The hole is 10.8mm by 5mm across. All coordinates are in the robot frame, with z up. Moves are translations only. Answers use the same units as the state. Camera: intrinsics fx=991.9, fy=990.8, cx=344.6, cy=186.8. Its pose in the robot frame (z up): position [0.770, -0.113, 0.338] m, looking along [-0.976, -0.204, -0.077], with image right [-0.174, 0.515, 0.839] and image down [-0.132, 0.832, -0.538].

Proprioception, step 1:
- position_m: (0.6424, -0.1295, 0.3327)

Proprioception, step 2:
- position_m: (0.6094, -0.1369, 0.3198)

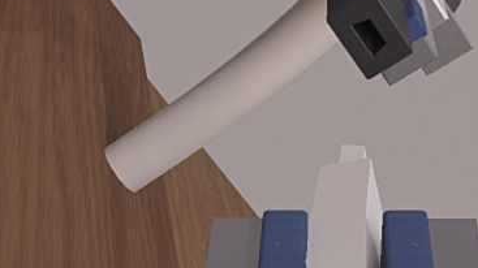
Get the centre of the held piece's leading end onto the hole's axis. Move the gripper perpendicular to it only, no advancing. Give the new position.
(0.6106, -0.1367, 0.3255)

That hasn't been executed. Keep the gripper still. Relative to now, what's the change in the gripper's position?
(0.0000, 0.0000, 0.0000)

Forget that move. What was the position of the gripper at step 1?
(0.6424, -0.1295, 0.3327)
